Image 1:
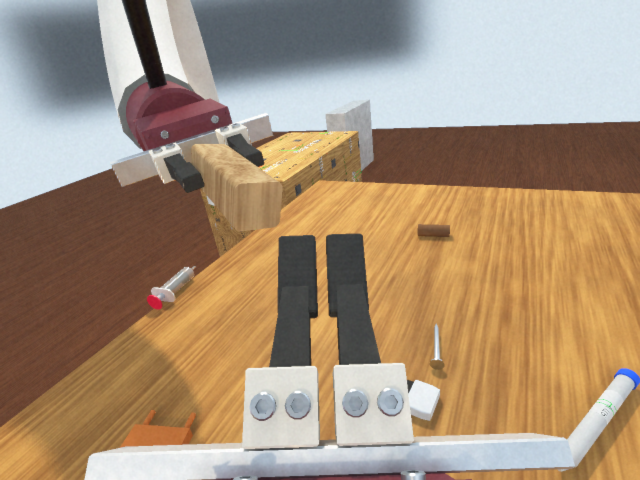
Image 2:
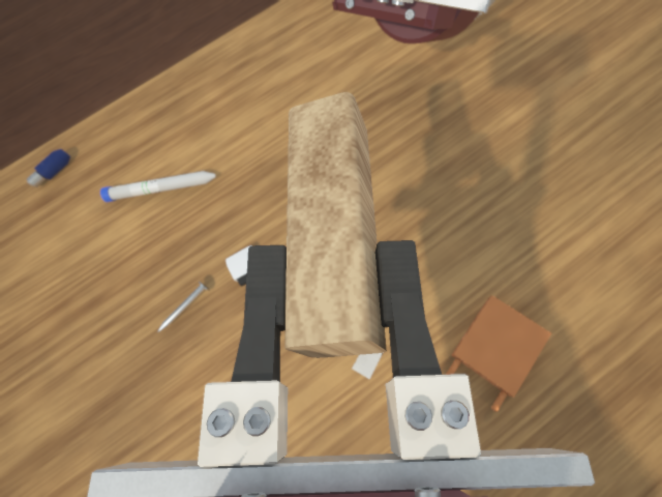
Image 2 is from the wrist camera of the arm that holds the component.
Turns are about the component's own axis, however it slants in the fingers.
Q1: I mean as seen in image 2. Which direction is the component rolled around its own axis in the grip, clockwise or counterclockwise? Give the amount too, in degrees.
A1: 18° counterclockwise
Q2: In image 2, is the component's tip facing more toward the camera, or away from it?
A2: Away
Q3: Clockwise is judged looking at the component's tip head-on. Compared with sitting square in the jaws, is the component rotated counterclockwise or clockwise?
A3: Clockwise
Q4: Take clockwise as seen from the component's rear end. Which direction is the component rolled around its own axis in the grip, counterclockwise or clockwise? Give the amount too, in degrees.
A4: 18° counterclockwise
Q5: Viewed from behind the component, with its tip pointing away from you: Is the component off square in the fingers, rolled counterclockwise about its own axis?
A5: Yes
